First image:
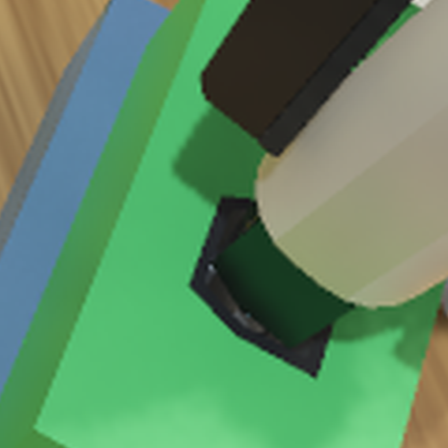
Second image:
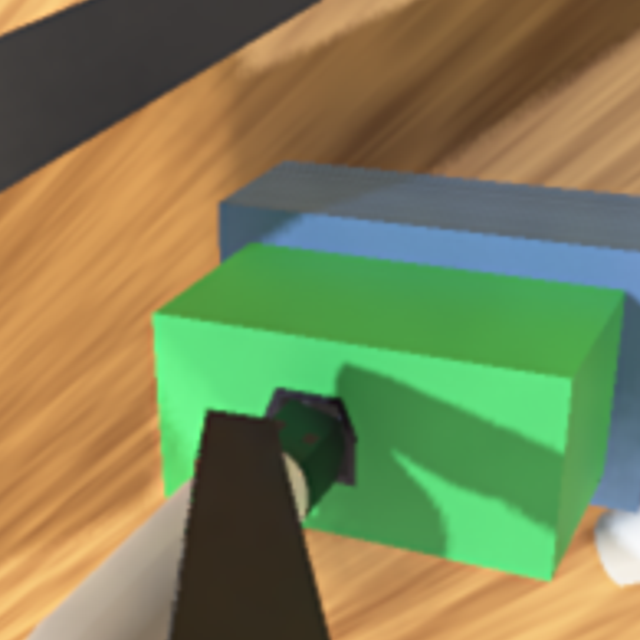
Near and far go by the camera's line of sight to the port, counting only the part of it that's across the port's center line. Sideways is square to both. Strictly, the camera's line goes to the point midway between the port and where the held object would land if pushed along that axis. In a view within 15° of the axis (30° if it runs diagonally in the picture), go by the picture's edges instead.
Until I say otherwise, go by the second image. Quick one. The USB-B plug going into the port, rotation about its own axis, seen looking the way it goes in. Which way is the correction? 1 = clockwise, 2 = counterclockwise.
2
